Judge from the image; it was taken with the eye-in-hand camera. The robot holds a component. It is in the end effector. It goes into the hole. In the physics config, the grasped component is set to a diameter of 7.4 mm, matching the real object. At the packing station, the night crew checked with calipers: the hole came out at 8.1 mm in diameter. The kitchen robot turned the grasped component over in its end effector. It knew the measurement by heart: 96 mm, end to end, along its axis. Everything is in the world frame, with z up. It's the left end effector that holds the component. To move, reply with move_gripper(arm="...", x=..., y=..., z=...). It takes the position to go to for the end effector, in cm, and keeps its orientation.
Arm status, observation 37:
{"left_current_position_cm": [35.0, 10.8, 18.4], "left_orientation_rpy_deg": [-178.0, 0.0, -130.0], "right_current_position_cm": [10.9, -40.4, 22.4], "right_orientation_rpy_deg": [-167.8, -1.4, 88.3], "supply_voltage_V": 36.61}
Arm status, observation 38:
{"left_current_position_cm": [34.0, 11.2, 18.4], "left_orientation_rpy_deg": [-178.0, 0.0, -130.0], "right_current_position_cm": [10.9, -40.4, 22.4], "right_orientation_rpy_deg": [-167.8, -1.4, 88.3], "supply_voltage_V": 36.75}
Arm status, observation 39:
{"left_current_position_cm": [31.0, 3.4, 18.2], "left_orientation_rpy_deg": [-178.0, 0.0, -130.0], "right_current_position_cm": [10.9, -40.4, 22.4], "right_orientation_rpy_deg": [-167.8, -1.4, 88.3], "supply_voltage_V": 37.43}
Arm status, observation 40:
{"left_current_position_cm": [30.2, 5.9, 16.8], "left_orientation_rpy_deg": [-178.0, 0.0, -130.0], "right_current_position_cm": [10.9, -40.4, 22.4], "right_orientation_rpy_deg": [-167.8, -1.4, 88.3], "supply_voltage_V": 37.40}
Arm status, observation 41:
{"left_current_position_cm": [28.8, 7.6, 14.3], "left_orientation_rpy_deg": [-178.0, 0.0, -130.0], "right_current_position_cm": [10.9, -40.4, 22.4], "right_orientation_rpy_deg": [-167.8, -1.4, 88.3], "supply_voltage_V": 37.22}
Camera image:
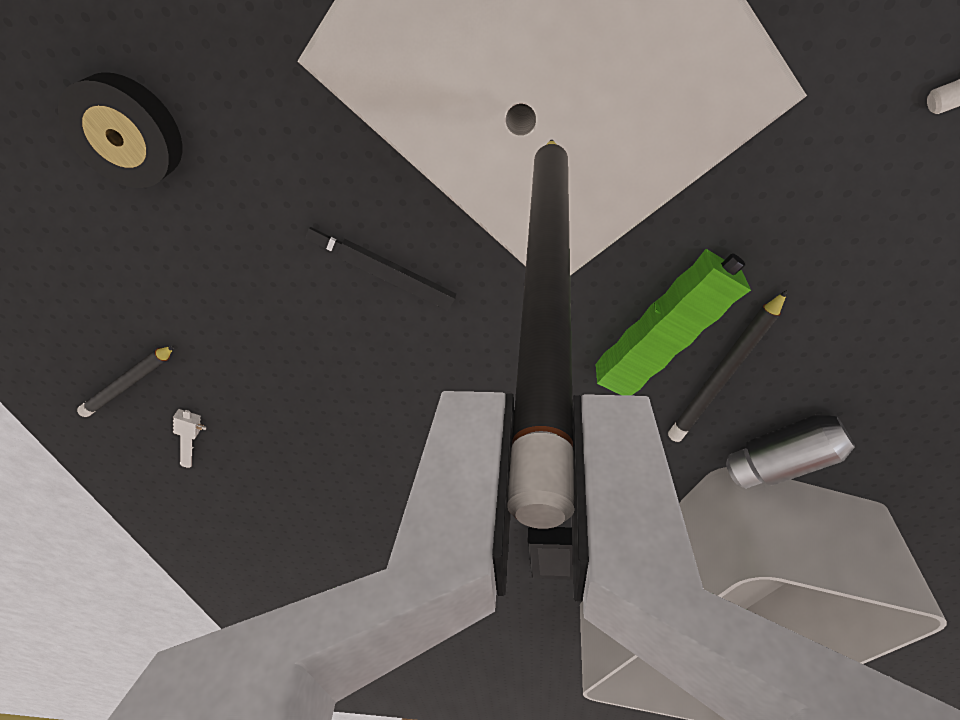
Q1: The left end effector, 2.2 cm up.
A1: move_gripper(arm="left", x=28.8, y=7.6, z=16.5)
